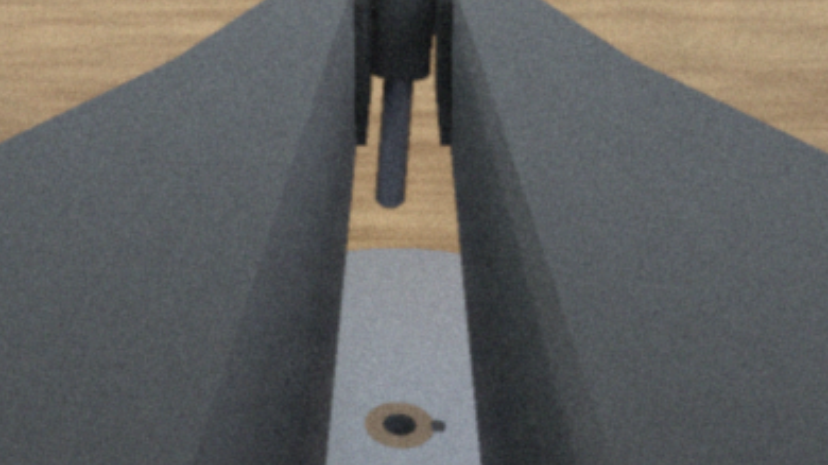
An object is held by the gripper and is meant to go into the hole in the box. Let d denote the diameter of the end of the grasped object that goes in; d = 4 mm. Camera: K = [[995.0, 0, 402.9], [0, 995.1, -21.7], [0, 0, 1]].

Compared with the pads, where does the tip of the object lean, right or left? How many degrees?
Left, 4 degrees
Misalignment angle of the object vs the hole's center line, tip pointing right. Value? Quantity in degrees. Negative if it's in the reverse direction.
0
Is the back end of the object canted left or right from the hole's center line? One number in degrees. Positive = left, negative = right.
0
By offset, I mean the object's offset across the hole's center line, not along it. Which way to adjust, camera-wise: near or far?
Near.
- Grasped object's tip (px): (389, 204)
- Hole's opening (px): (399, 424)
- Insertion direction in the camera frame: [-0.07, 0.97, 0.22]
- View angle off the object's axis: 64 degrees
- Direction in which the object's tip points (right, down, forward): [-0.07, 0.97, 0.22]
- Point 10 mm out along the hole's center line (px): (405, 356)
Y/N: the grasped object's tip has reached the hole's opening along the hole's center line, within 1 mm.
No
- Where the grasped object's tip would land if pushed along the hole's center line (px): (375, 392)
